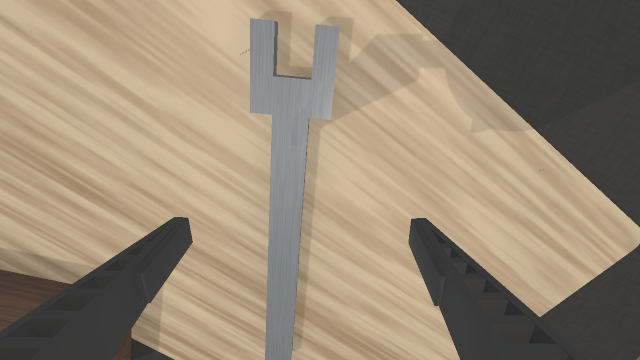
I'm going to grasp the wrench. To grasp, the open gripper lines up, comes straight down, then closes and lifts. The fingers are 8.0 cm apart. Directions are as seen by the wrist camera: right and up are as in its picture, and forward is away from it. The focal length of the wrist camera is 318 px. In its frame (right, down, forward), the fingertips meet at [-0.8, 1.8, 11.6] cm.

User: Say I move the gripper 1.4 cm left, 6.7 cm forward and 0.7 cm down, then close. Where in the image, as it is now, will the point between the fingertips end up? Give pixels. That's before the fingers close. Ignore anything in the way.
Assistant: [283, 223]

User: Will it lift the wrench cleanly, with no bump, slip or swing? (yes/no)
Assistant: yes
